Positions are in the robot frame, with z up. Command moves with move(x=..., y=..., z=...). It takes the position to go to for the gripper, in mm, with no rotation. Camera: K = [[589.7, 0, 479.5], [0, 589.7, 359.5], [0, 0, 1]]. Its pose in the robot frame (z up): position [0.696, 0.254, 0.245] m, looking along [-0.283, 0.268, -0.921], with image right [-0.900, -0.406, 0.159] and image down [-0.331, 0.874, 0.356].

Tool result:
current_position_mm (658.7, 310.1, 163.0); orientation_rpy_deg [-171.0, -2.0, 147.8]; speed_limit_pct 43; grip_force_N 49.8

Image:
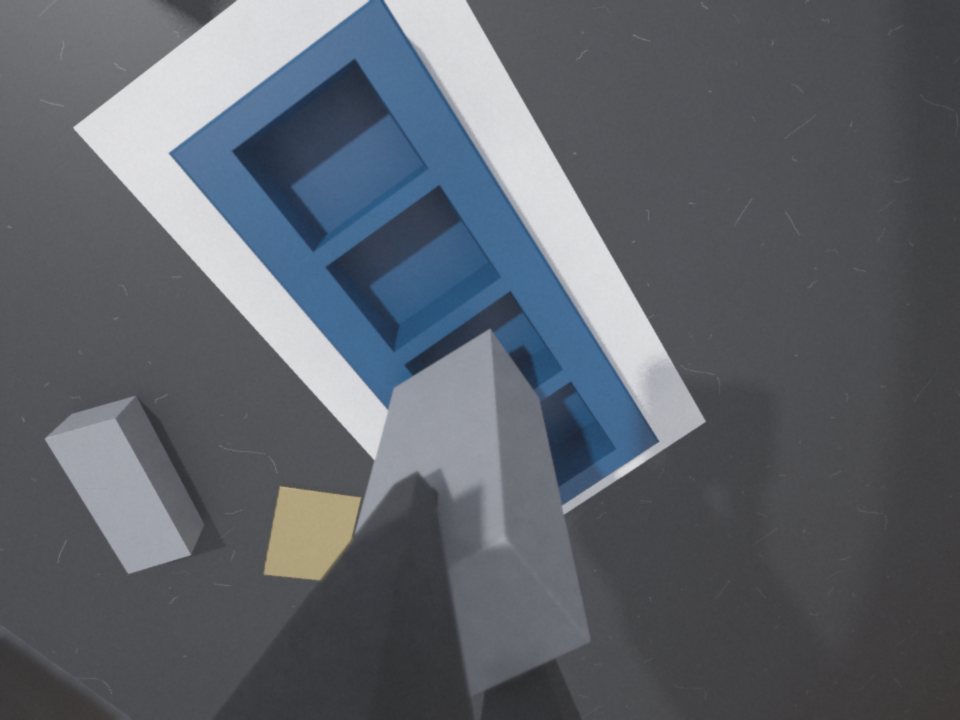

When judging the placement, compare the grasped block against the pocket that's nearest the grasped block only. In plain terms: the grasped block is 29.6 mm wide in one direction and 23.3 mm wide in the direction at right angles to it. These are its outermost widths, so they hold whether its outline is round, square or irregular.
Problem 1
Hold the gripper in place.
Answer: move(x=658.7, y=310.1, z=163.0)
